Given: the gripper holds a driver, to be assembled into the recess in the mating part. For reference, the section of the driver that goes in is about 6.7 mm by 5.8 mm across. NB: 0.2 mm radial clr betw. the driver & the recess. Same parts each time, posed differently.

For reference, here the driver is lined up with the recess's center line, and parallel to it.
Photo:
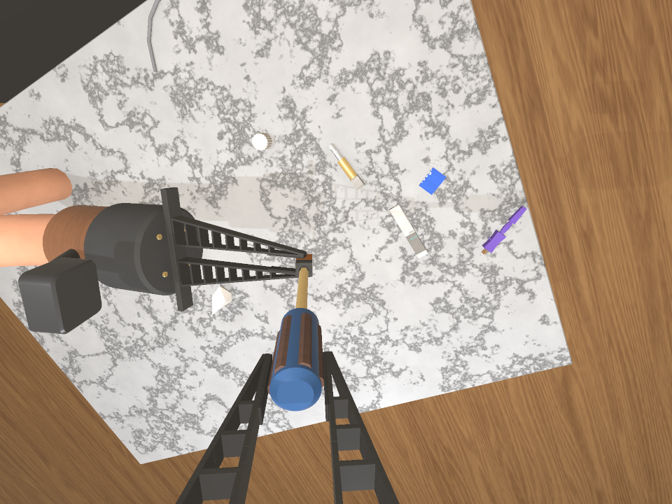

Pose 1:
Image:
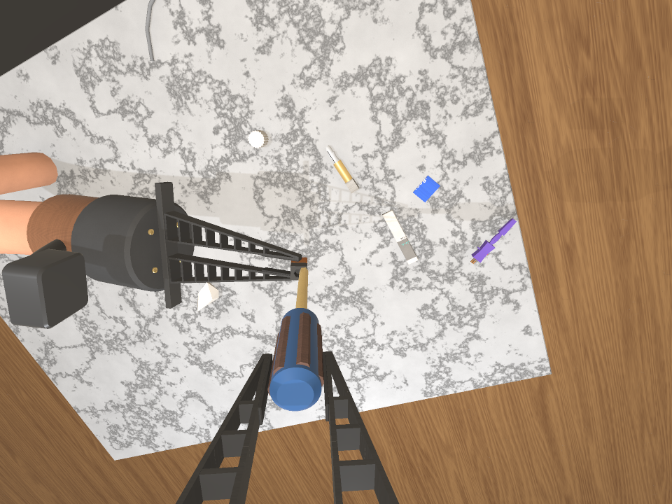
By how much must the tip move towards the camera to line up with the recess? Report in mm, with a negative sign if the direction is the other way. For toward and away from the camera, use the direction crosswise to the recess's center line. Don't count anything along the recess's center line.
-2
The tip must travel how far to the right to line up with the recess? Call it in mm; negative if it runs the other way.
-4
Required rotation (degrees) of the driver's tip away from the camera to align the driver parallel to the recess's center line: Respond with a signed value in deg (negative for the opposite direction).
0
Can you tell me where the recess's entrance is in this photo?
(298, 273)
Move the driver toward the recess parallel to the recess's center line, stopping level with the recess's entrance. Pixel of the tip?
(303, 270)
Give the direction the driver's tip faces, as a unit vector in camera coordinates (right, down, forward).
[-0.07, -0.28, 0.96]

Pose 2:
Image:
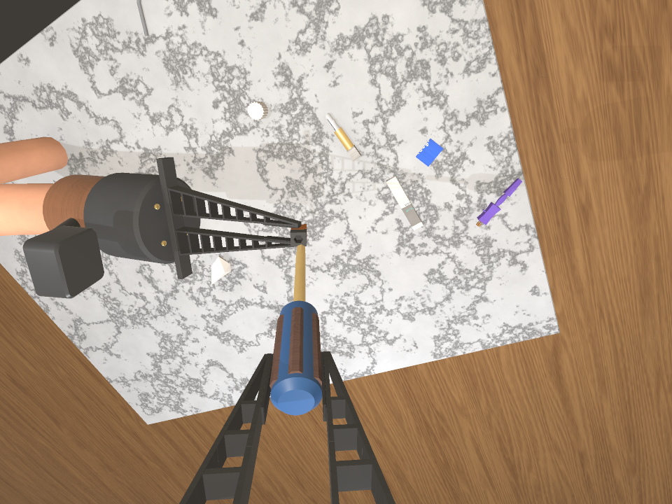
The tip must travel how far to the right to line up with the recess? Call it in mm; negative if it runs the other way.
-3
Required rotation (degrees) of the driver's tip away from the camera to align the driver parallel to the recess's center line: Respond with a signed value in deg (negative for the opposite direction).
5
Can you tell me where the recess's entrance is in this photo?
(298, 239)
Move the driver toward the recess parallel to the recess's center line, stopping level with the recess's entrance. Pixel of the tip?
(301, 239)
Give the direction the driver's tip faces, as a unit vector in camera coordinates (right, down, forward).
[-0.08, -0.44, 0.90]

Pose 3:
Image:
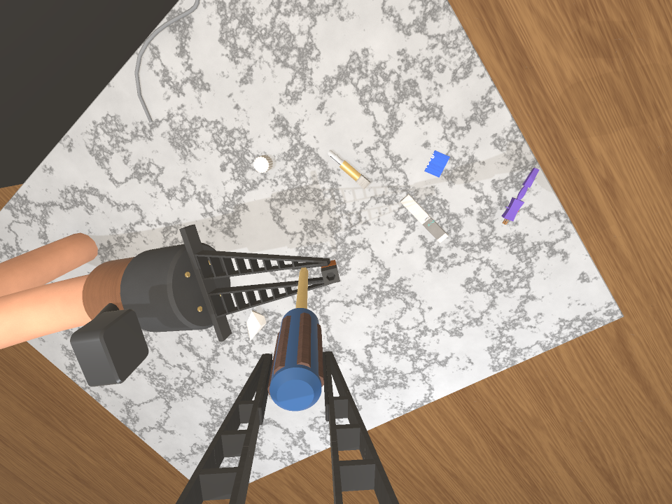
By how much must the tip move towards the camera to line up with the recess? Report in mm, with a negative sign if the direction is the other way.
-6
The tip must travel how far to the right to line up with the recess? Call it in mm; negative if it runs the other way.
20
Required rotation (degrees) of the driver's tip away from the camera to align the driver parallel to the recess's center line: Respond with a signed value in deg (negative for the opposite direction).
2
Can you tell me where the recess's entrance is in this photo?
(330, 276)
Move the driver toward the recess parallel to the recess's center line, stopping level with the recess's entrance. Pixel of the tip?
(304, 270)
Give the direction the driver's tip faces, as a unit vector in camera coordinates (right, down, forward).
[-0.07, -0.28, 0.96]

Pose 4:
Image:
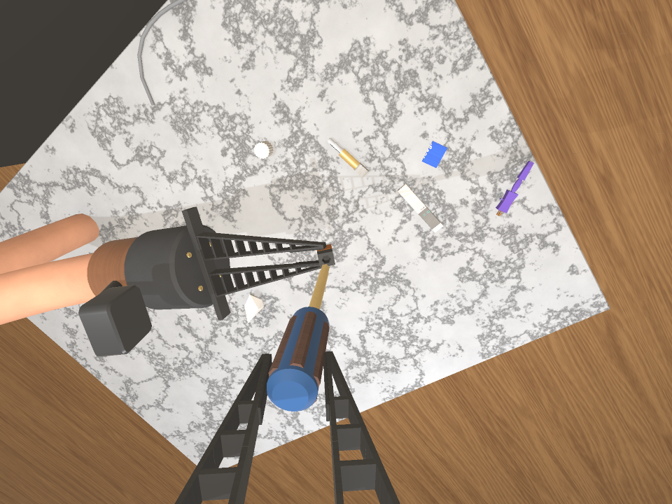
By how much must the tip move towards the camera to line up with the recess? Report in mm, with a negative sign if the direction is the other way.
0
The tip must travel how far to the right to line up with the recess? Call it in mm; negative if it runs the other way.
2
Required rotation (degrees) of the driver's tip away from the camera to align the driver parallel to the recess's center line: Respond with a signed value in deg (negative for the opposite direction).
0
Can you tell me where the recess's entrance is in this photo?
(326, 259)
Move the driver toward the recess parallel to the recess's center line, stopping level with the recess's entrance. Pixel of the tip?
(324, 260)
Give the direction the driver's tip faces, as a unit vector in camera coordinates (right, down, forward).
[0.07, -0.31, 0.95]

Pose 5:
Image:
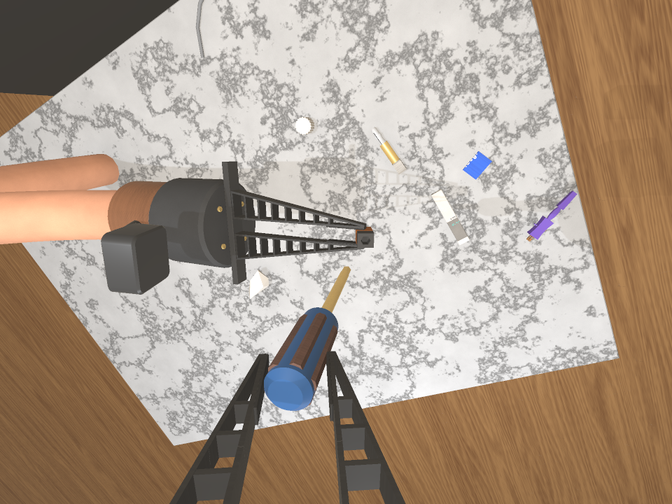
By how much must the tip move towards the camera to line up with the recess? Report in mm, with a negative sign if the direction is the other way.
16
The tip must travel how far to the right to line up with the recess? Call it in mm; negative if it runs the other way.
19
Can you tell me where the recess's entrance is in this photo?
(365, 240)
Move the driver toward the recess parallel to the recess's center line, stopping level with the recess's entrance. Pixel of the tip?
(346, 265)
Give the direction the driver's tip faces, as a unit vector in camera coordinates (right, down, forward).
[0.20, -0.29, 0.93]
